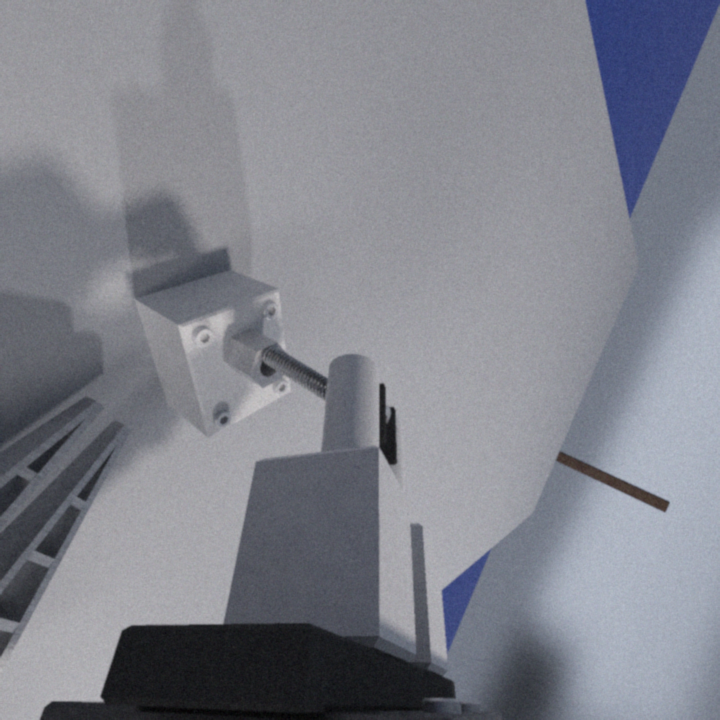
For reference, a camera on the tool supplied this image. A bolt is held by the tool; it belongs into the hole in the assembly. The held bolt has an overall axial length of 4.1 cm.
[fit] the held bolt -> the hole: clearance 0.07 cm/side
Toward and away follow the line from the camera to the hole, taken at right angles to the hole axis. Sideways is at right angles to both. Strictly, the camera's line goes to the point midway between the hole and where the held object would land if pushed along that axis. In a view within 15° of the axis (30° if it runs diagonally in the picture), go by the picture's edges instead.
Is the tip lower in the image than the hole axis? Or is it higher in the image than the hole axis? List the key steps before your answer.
Tip at [270, 355], hole at [270, 365]
Gap along the axis ≈ 0.5 mm
Pushed straight in, it lands at [269, 354]
Its miss has a component of 9.4 px toward the top of the picture
Scale that way ≈ 3.34 px/mm
Offset = 9.4 / 3.34 = 2.8 mm
Answer: higher

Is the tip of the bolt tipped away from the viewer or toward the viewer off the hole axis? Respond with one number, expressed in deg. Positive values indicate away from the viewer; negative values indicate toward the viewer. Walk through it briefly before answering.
If it were straight, the bolt would be seen about 44° from end-on
It's seen about 52° from end-on
Its back end leans 52 - 44 = 8° away from the viewer, so its tip points toward the viewer
Answer: -8

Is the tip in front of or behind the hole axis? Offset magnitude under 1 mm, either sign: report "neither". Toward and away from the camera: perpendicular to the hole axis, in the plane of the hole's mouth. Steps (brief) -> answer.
Tip at [270, 355], hole at [270, 365]
Gap along the axis ≈ 0.5 mm
Pushed straight in, it lands at [269, 354]
Its miss has a component of 6.3 px toward the viewer
Scale that way ≈ 2.43 px/mm
Offset = 6.3 / 2.43 = 2.6 mm
Answer: in front

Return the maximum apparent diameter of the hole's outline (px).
24 px

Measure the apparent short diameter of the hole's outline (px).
17 px

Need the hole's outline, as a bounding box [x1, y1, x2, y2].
[260, 354, 279, 376]

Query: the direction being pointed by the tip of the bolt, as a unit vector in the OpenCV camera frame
[-0.78, -0.42, 0.46]

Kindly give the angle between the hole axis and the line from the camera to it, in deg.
44°

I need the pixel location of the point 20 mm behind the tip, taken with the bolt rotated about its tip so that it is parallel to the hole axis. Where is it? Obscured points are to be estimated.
[316, 379]
